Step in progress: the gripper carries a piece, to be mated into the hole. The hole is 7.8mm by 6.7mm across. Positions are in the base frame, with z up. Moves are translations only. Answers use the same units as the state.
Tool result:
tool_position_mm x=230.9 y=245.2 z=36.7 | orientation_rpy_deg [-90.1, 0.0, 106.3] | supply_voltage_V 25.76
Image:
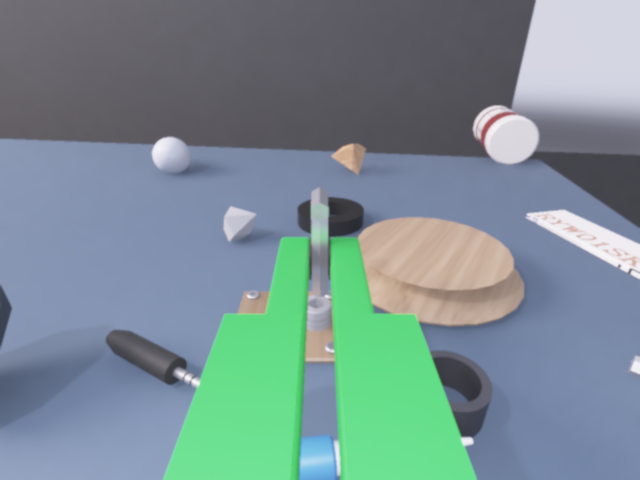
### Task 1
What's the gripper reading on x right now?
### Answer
230.9 mm
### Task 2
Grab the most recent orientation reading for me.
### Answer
[-90.1, 0.0, 106.3]
